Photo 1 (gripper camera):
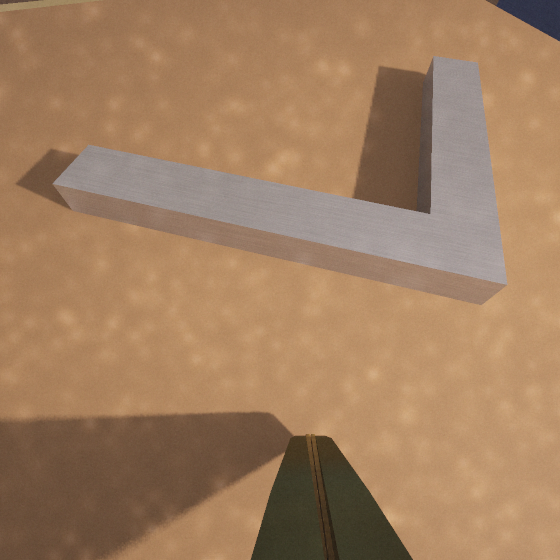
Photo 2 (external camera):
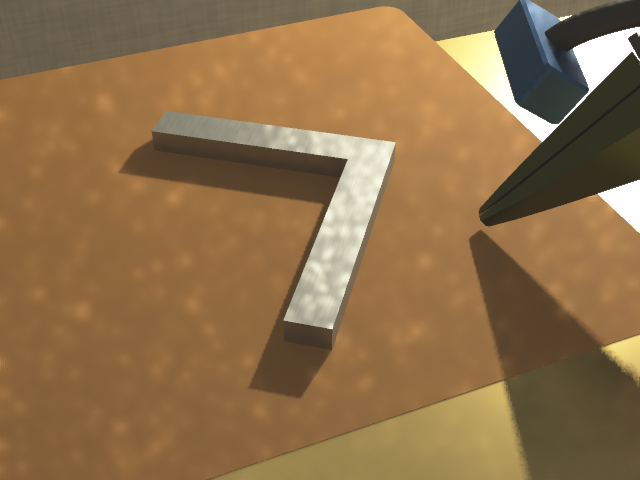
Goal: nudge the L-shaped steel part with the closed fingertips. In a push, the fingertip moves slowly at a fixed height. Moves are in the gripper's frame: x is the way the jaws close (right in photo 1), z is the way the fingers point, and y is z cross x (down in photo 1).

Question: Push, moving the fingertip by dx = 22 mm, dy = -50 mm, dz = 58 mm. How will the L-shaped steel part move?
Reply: It slides along with almost no turn.
